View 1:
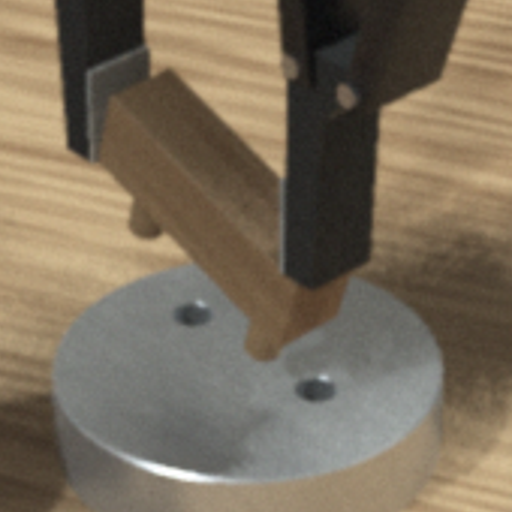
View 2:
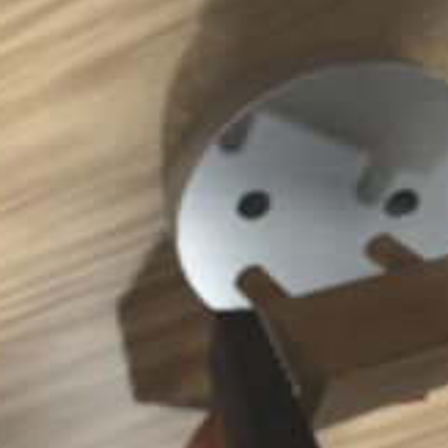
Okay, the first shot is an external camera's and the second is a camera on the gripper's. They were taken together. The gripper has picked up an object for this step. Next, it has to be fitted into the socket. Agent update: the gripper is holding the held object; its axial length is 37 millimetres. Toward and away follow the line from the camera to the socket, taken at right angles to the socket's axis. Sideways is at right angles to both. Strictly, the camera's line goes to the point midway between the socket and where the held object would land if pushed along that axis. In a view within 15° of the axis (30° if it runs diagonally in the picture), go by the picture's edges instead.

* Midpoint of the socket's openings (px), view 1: [253, 351]
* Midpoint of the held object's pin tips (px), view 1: [203, 287]
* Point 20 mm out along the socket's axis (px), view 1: [253, 273]
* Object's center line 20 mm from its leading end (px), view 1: [219, 226]
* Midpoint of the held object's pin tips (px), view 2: [313, 259]
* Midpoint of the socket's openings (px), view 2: [328, 204]
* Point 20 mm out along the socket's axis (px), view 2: [363, 246]
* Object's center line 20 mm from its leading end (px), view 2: [376, 312]
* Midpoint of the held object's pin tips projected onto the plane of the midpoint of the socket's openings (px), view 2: [291, 227]
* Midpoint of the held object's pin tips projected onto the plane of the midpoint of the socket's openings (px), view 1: [204, 347]

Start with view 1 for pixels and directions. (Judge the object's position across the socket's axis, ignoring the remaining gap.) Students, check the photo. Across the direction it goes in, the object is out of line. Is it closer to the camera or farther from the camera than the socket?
Farther

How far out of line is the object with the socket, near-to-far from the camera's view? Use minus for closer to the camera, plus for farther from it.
+1.7 mm

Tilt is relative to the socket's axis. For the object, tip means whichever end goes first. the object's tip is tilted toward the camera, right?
no

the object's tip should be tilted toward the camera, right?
yes

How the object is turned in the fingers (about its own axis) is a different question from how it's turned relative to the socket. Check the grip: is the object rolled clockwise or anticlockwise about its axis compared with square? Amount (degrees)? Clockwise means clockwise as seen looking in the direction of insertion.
Clockwise, 1°

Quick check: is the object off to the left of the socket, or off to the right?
It's off to the left.

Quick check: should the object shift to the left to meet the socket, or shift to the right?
It should shift to the right.

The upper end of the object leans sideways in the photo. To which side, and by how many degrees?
Right, 10°

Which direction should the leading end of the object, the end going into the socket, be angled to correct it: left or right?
right

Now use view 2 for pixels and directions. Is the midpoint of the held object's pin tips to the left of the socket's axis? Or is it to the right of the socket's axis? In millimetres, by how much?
Left, 10.8 mm

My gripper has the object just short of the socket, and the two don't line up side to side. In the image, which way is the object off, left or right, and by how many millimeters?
Left, 10.8 mm
